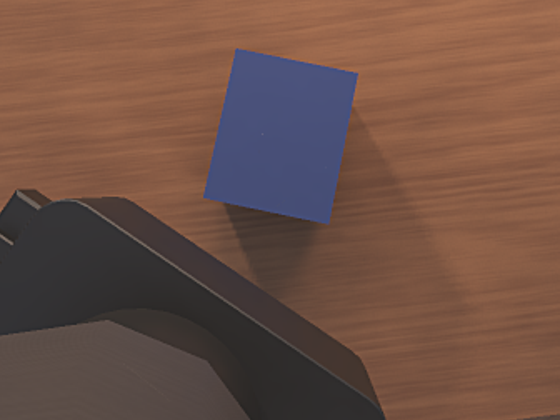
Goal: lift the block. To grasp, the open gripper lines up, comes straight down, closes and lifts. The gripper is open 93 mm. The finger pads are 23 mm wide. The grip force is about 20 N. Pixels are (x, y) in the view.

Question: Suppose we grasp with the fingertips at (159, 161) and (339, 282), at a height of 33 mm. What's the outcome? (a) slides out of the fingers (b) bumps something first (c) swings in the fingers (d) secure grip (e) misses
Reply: a
